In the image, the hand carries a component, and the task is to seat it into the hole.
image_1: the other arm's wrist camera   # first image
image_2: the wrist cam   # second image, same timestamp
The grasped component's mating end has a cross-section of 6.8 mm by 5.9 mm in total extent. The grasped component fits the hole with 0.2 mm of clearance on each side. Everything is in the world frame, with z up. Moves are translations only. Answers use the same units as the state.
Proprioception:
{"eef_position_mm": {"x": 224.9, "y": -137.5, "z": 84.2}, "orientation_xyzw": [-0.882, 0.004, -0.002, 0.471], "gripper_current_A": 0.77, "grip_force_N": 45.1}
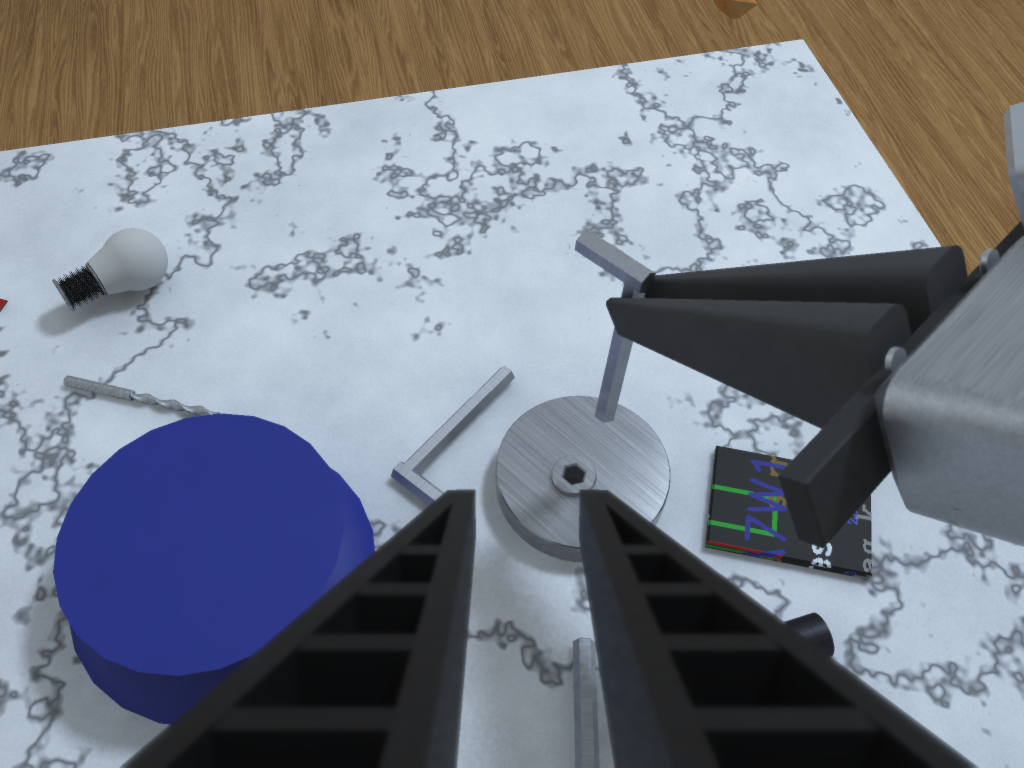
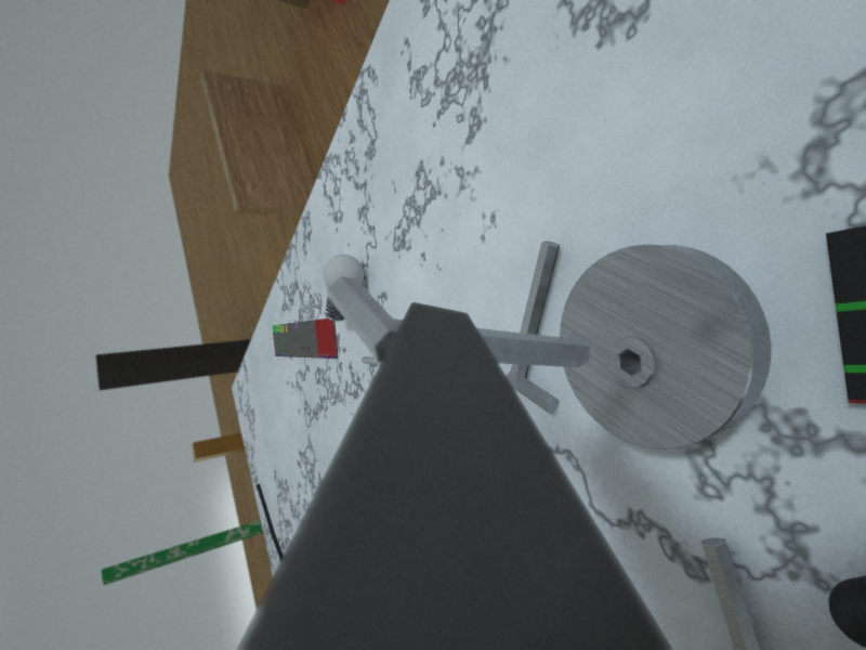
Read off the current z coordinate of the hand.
84.2
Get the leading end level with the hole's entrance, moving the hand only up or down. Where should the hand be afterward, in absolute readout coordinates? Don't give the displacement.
{"x": 224.9, "y": -137.5, "z": 55.3}
